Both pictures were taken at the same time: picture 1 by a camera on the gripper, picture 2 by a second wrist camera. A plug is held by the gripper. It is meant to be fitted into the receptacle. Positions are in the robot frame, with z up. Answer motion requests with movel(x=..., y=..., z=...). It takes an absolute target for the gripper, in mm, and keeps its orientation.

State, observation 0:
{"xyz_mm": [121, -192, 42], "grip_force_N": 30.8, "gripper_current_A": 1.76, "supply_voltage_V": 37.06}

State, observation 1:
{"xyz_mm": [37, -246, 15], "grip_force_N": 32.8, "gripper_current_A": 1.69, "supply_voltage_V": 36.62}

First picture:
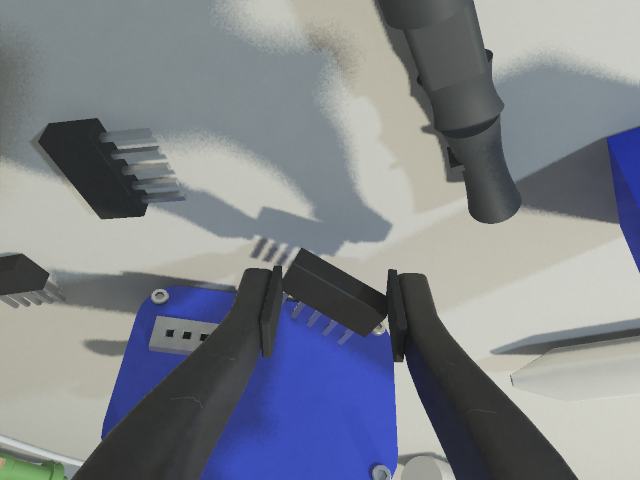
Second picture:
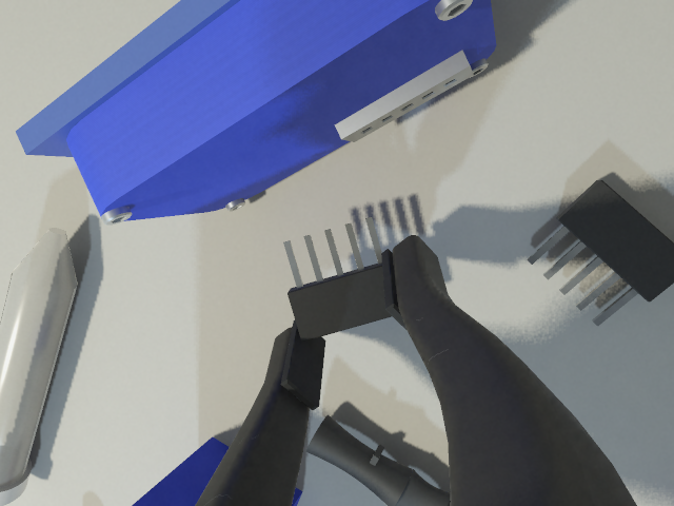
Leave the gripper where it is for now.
movel(x=37, y=-246, z=15)

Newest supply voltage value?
36.62 V
